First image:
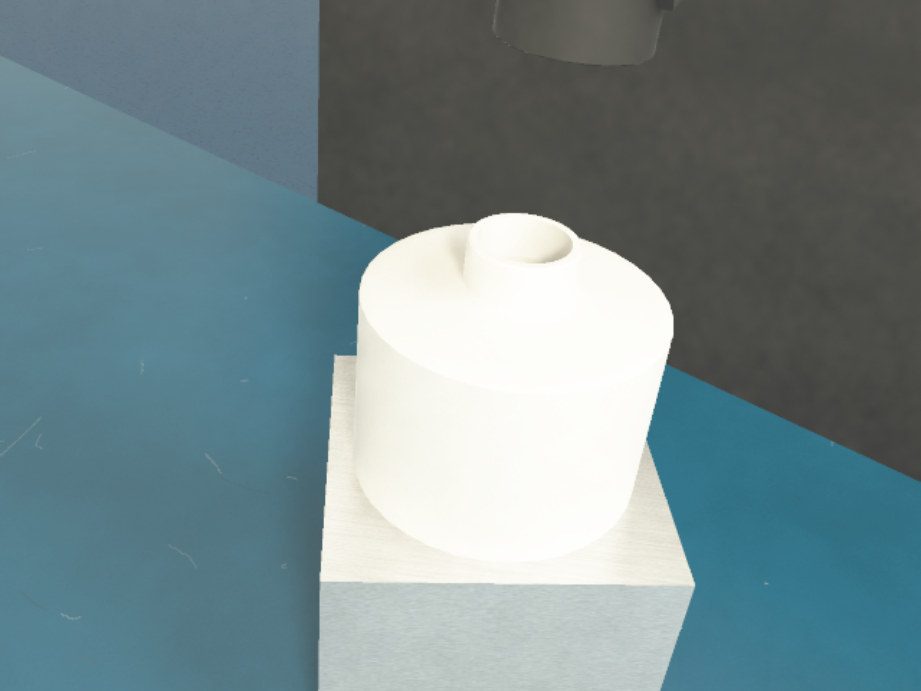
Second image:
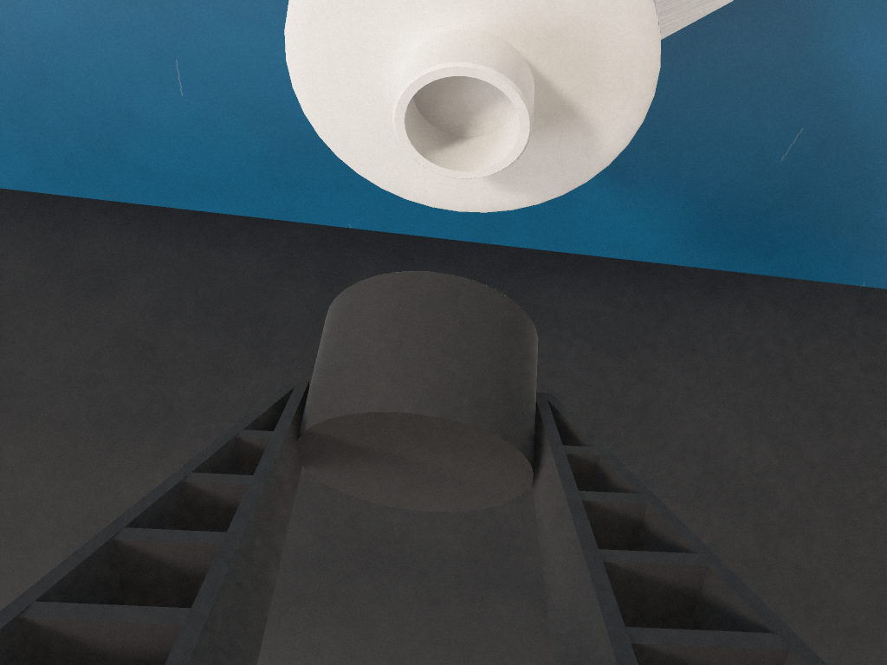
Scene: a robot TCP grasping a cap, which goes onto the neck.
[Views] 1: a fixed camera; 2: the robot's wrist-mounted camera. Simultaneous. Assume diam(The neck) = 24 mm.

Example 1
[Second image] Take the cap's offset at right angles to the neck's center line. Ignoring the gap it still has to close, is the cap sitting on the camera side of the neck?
No

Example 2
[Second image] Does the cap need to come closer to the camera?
Yes.

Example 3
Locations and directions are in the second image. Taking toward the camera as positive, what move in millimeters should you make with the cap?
6 mm

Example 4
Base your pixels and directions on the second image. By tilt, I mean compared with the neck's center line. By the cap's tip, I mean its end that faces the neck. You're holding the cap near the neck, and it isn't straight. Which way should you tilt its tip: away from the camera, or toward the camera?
away
